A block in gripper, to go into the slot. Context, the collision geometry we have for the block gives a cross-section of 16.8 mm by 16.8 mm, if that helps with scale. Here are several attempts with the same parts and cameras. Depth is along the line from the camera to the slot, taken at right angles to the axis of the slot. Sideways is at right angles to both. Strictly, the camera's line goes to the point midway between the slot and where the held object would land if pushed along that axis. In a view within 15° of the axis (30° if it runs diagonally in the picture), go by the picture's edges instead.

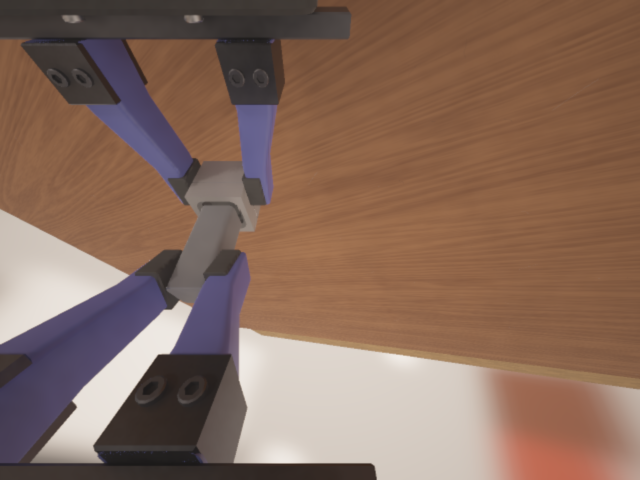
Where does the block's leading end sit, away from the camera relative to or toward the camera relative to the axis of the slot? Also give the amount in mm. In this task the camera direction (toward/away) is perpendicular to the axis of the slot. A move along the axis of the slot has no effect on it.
Toward, 0.2 mm

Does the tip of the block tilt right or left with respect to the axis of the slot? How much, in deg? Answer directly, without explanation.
0°

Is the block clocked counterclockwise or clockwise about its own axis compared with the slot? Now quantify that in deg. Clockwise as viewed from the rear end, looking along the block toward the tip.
0°

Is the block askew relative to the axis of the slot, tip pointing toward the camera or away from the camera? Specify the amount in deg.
0°

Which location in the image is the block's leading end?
x=222, y=216

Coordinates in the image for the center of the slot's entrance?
x=222, y=216

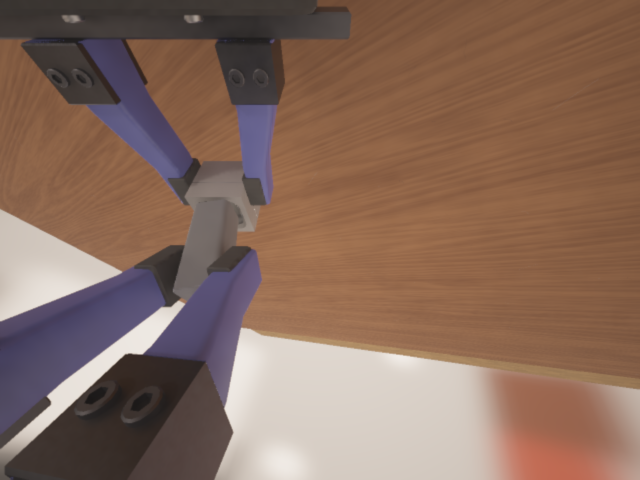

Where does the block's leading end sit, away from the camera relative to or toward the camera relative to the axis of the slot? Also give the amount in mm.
Toward, 4.5 mm

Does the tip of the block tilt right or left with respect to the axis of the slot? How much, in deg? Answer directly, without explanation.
Left, 7°

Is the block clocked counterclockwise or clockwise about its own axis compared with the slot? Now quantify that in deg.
Counterclockwise, 3°

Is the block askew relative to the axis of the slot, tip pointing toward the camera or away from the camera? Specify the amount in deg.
Away, 5°

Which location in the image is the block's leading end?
x=218, y=212

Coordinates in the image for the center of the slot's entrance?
x=222, y=216

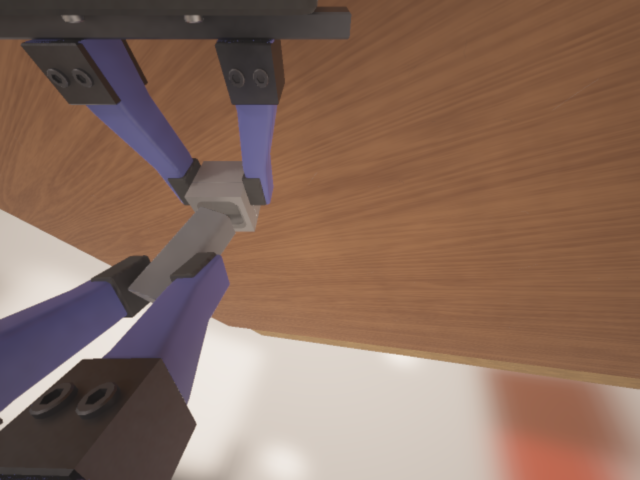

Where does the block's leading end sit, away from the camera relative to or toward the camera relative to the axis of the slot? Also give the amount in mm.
Toward, 2.0 mm

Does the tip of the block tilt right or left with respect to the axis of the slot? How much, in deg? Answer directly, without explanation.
Right, 15°

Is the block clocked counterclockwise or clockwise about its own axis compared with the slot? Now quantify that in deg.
Clockwise, 5°

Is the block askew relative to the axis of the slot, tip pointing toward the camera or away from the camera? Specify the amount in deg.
Toward, 10°

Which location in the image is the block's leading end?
x=218, y=220

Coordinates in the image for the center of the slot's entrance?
x=222, y=216

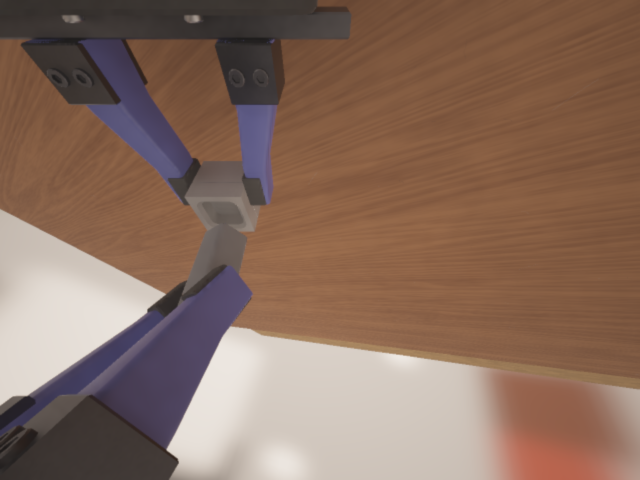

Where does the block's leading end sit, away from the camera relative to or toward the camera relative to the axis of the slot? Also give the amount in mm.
Away, 2.7 mm

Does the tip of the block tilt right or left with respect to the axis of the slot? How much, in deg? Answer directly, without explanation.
Left, 1°

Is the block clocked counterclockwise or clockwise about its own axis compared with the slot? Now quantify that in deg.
Counterclockwise, 33°

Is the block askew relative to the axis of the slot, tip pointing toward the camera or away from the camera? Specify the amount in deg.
0°

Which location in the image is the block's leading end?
x=226, y=235

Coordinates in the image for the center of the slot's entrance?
x=222, y=216

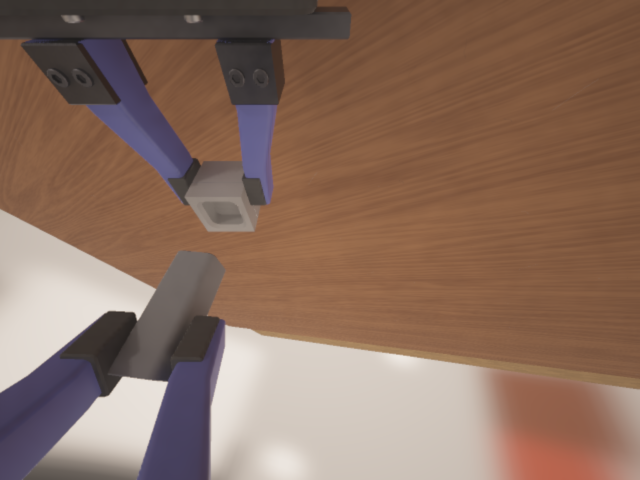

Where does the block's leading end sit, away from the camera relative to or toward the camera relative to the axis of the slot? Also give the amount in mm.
Toward, 2.0 mm

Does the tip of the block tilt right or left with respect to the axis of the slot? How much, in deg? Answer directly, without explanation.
Right, 5°

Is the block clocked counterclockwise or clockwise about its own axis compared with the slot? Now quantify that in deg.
0°

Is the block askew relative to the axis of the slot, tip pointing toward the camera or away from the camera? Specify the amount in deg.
Toward, 3°

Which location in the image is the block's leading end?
x=203, y=261

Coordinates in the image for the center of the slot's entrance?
x=222, y=216

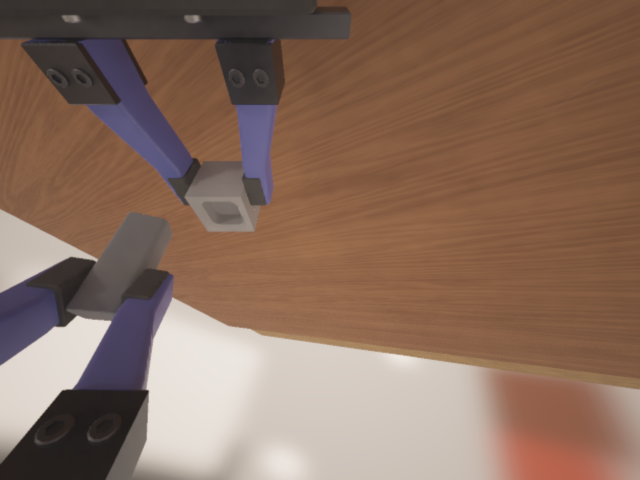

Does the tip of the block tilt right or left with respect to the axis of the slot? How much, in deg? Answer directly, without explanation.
Left, 1°

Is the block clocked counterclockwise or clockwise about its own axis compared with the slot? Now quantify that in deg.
Clockwise, 22°

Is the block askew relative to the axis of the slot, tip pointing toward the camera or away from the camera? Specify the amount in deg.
Toward, 2°

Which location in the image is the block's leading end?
x=152, y=224

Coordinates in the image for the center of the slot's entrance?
x=222, y=216
